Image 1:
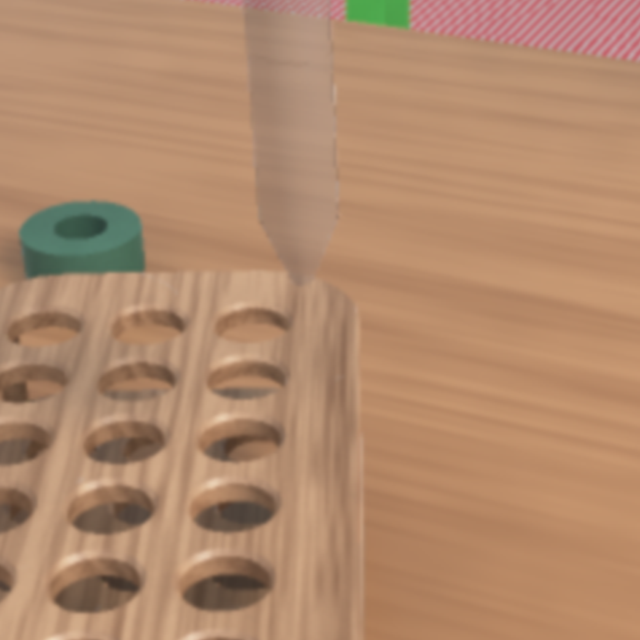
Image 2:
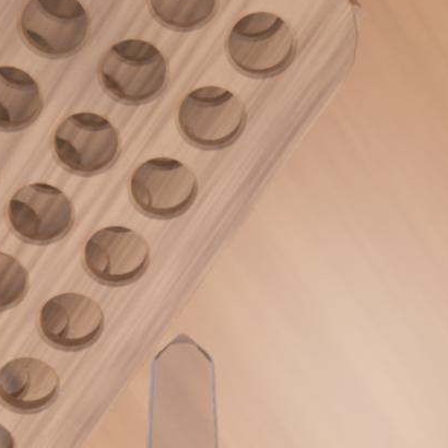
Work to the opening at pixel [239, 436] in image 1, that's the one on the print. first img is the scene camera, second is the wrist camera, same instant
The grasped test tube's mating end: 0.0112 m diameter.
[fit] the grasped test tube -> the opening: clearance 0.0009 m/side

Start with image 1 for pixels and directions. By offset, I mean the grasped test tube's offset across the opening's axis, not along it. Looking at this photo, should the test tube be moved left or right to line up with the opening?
It should be moved left.

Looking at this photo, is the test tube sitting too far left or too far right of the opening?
It's sitting too far right.

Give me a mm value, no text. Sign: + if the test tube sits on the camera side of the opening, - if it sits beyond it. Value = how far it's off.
11

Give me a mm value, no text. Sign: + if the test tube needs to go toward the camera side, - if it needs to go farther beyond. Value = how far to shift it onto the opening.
-11

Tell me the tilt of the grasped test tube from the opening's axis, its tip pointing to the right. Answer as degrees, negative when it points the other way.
1

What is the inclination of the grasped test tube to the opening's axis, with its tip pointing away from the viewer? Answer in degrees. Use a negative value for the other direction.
-1
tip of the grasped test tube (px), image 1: x=302, y=281
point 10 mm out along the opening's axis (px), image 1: x=235, y=381
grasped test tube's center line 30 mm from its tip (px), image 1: x=290, y=74
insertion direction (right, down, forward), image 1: [0.03, 0.81, 0.59]
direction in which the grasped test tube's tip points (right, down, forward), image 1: [0.04, 0.82, 0.58]
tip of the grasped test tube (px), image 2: x=182, y=340
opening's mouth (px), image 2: x=162, y=187
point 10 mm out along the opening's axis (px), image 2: x=161, y=209
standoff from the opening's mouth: 33 mm
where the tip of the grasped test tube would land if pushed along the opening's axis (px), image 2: x=181, y=254
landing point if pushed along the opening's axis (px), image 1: x=310, y=473

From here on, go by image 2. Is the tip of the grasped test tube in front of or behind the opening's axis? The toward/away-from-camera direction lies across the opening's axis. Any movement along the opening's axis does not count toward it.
behind

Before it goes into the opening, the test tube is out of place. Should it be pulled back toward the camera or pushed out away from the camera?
Pulled back
